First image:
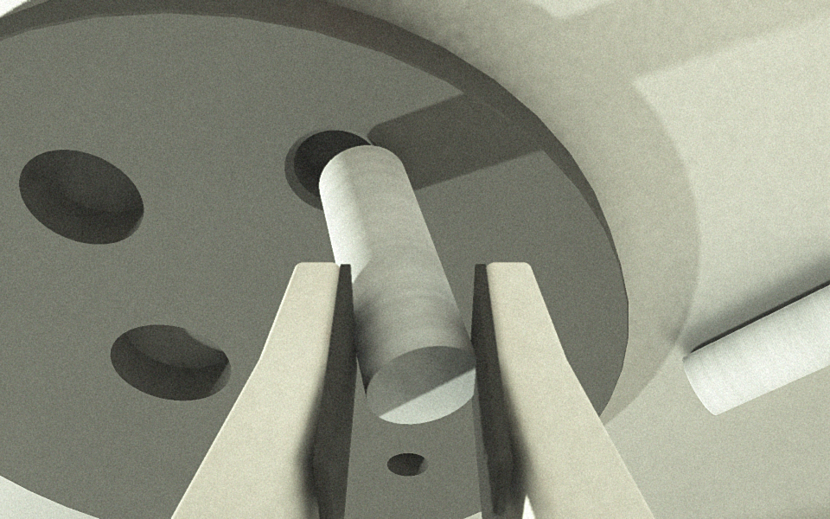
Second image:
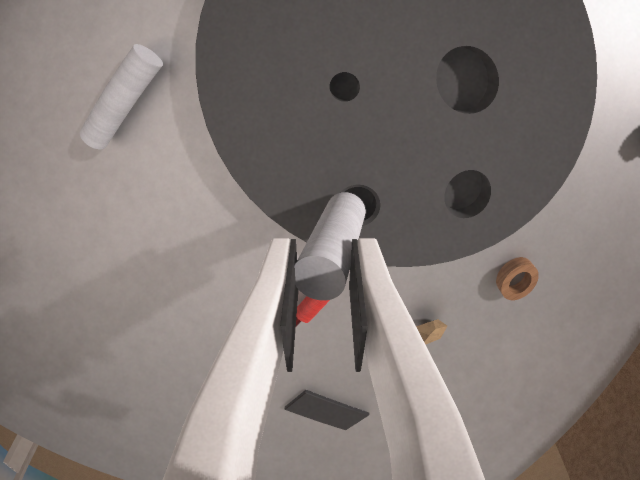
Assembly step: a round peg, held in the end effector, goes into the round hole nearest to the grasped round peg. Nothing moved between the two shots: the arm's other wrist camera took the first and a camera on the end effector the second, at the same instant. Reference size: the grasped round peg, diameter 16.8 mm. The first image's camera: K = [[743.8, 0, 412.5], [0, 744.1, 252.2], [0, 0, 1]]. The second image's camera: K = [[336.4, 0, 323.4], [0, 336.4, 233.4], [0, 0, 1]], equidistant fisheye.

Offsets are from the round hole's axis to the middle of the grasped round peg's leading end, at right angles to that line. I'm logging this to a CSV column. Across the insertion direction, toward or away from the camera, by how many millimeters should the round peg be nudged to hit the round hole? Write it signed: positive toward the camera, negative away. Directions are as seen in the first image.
-1.0
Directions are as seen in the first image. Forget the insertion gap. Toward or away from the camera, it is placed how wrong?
Too much toward the camera
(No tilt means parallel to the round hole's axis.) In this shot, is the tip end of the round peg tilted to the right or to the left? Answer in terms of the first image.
It's tilted to the left.
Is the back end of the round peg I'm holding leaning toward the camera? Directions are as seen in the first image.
Yes.
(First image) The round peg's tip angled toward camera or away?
away
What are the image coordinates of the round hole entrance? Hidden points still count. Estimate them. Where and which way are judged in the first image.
[336, 172]
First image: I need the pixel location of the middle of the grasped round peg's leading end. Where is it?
[363, 182]
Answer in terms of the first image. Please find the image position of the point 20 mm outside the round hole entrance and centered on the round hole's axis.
[328, 239]
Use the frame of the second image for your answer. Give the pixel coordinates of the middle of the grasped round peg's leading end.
[346, 210]
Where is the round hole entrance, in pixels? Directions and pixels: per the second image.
[357, 206]
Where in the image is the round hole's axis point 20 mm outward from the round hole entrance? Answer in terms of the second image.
[362, 226]
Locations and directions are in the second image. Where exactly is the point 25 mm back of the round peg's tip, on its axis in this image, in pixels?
[334, 238]
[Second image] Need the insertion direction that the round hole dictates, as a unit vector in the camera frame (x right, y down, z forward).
[0.00, -0.47, 0.88]
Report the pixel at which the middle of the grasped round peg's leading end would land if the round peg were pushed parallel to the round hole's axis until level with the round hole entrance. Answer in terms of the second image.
[345, 206]
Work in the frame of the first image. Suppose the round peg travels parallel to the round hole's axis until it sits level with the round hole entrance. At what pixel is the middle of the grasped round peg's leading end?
[364, 170]
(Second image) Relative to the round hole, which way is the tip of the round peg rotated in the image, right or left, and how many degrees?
Right, 13 degrees
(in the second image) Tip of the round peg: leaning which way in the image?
Right
